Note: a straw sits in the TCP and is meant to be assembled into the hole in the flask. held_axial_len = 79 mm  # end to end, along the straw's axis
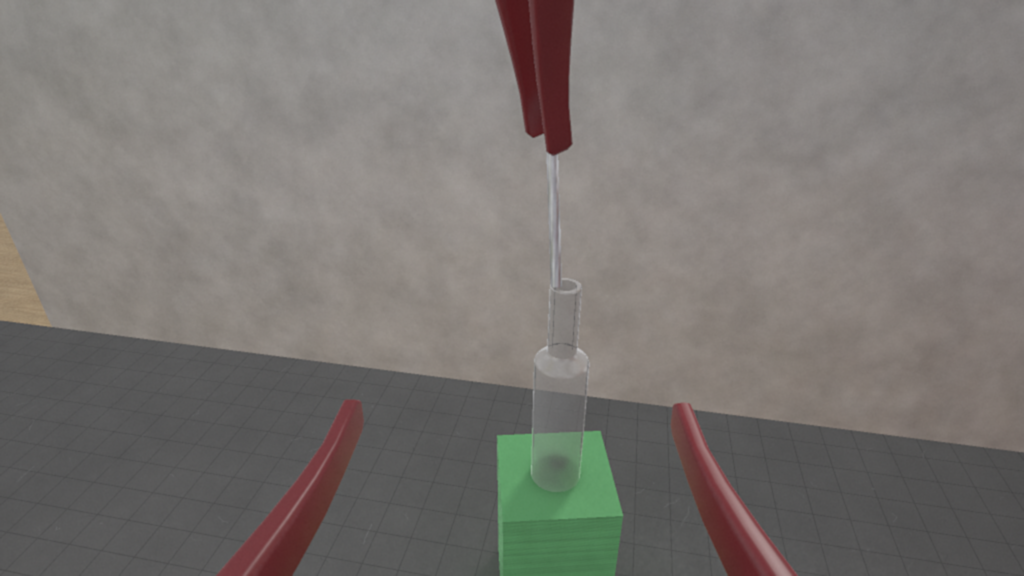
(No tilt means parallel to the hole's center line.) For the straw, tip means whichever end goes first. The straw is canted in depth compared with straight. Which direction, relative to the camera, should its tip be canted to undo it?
Away from the camera

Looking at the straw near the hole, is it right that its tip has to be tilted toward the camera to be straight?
No

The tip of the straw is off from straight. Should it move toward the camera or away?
away

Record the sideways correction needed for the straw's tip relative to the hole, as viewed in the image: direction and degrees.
Left, 4°

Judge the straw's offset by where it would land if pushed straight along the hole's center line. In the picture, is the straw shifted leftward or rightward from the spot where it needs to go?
It's shifted leftward.

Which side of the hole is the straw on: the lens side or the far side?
the lens side

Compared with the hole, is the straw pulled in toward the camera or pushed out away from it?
Pulled in
